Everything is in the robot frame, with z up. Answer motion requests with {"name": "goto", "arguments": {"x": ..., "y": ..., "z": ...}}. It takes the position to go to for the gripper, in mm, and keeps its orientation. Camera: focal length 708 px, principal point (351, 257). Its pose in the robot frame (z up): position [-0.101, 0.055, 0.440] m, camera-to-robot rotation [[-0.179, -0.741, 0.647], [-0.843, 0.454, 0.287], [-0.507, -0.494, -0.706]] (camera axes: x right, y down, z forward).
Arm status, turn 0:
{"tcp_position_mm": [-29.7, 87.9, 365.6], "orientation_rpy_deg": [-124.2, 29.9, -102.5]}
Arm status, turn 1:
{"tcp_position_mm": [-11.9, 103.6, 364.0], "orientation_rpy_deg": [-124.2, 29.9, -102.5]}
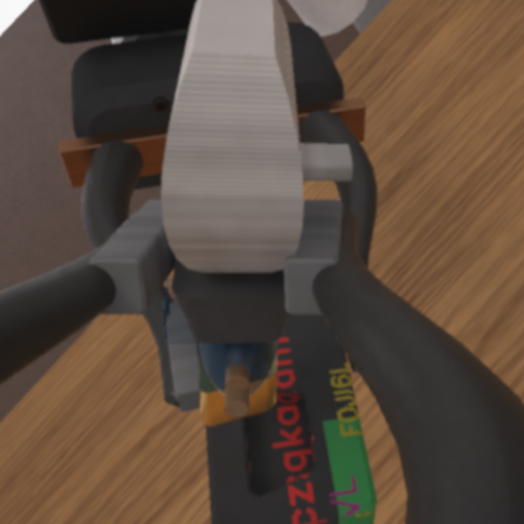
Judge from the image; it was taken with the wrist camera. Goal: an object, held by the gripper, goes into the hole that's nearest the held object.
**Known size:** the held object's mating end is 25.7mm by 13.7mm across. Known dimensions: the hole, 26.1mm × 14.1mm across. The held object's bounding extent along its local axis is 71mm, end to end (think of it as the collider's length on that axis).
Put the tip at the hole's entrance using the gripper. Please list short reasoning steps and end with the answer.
Now at [-11.9, 103.6, 364.0]
Move by [-1.8, 6.7, -22.1]
x: -11.9 - 1.8 = -13.7
y: 103.6 + 6.7 = 110.3
z: 364.0 - 22.1 = 341.9
Answer: {"name": "goto", "arguments": {"x": -13.7, "y": 110.3, "z": 341.9}}
